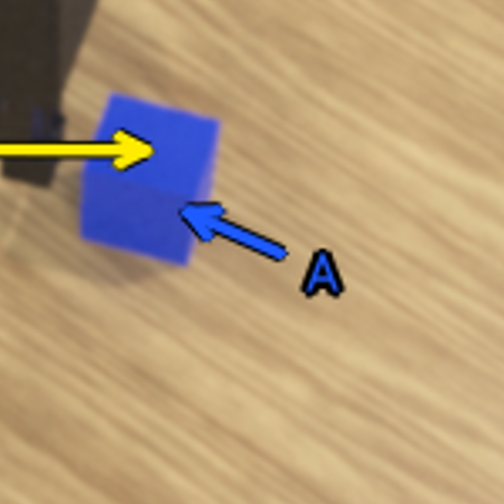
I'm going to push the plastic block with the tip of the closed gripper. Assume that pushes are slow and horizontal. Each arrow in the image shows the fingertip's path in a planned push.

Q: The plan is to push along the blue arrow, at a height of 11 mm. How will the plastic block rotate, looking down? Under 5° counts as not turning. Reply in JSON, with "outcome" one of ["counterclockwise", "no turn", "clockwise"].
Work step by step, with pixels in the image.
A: The push goes from (280, 253) to (188, 212).
In the image, it goes mostly left.
The center of mass is at (149, 180). Projected to the push's height, it's at (148, 195).
The push's line passes through the center of mass.
Pushing left, through the center of mass, slides it with almost no turn.
Answer: {"outcome": "no turn"}
